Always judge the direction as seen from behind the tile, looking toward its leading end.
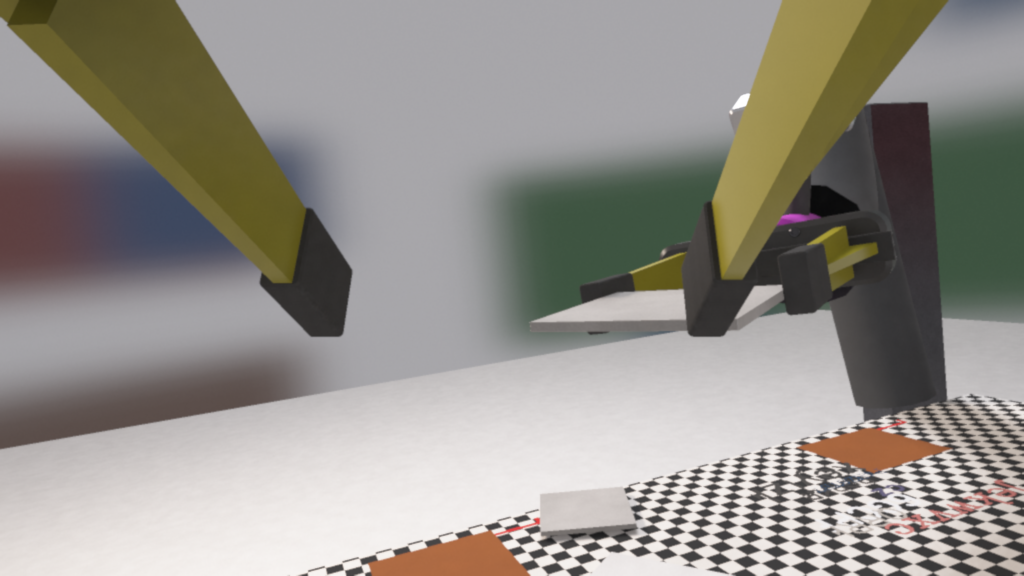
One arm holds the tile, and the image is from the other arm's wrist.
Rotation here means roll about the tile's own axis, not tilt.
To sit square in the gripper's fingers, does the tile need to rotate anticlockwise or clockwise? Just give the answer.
clockwise
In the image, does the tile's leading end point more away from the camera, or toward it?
toward
